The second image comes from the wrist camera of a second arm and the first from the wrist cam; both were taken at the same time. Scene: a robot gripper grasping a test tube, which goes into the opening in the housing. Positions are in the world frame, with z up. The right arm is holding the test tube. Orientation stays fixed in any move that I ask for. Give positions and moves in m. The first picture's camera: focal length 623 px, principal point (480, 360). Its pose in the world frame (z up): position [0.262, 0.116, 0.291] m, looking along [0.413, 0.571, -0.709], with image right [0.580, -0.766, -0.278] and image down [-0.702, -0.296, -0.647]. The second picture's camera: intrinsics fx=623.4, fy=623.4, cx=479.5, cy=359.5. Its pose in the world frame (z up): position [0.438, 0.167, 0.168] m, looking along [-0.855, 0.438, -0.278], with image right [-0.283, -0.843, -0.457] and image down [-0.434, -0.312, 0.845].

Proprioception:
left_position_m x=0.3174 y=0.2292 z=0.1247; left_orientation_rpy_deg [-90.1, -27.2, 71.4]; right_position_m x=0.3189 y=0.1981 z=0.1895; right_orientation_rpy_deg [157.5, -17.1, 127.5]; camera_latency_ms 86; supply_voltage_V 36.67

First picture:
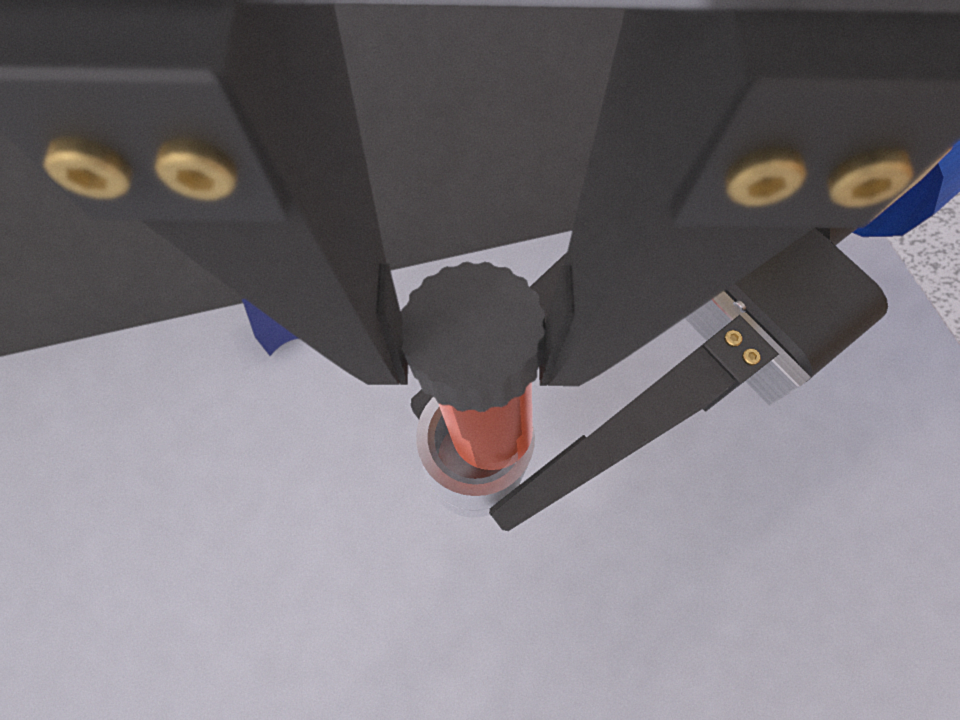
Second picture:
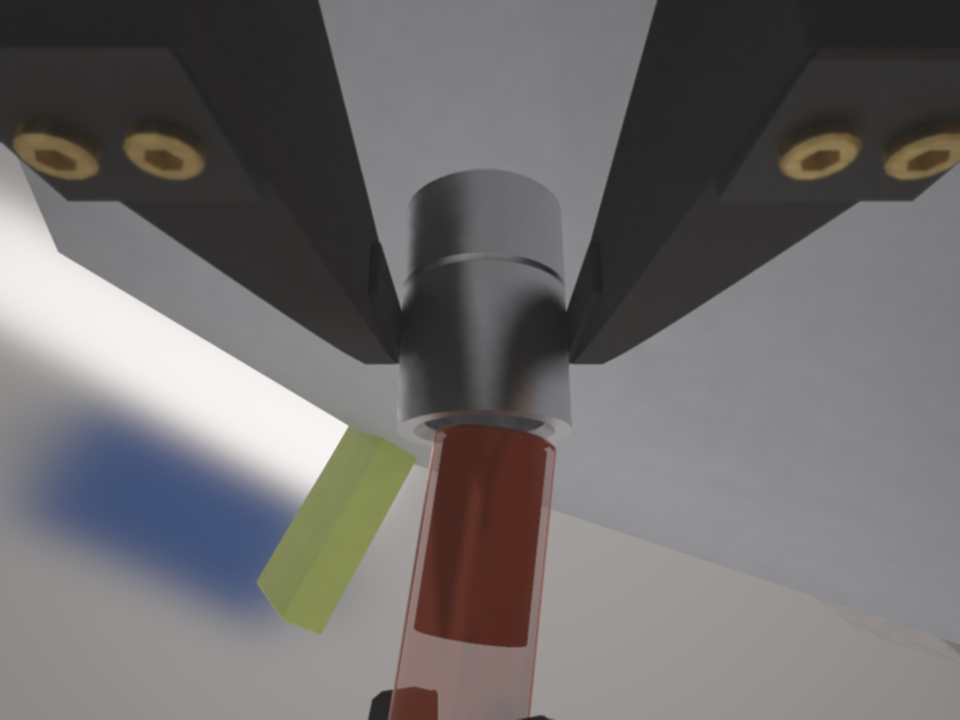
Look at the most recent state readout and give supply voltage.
36.67 V
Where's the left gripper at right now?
x=0.3174 y=0.2292 z=0.1247
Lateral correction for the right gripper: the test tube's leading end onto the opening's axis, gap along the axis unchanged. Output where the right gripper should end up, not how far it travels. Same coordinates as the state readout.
x=0.3154 y=0.2014 z=0.1906
